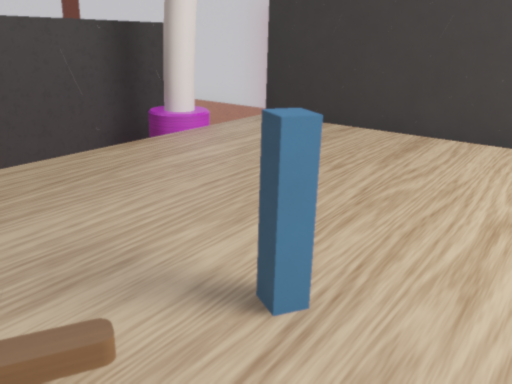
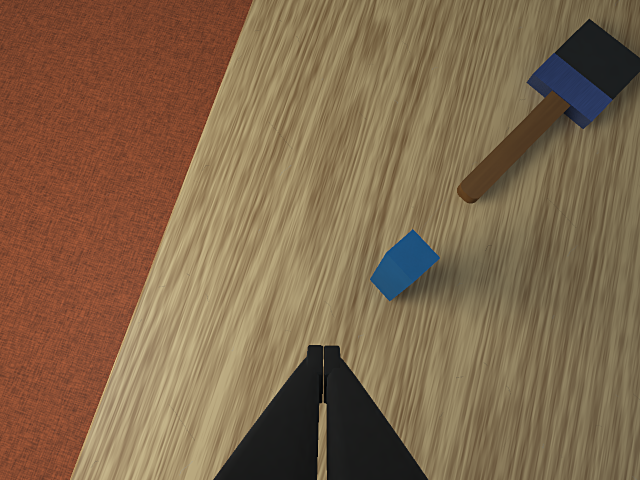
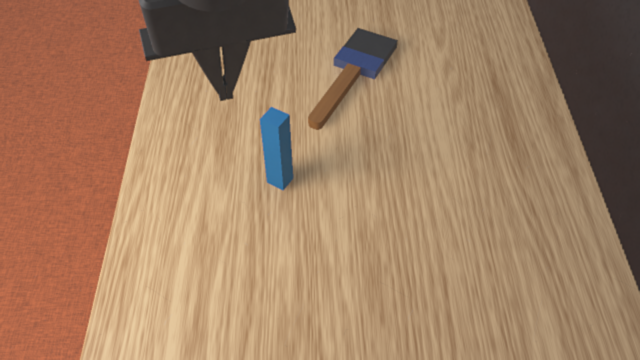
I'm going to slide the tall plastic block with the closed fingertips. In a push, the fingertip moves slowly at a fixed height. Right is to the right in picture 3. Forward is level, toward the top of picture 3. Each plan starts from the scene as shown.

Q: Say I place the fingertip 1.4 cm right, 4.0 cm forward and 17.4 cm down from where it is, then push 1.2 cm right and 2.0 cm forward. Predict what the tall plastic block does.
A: It slides along with almost no turn.

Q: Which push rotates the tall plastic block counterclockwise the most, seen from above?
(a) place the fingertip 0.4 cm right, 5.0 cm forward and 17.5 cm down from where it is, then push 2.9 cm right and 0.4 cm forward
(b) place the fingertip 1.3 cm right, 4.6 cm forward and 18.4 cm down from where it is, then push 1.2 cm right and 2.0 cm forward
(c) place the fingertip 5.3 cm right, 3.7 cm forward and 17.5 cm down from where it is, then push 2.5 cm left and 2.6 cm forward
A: (a)

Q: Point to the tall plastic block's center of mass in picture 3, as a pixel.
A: (277, 150)

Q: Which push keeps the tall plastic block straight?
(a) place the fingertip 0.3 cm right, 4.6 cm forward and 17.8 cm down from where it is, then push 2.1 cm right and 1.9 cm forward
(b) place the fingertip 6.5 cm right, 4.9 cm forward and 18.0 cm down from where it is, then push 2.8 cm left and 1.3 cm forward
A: (b)
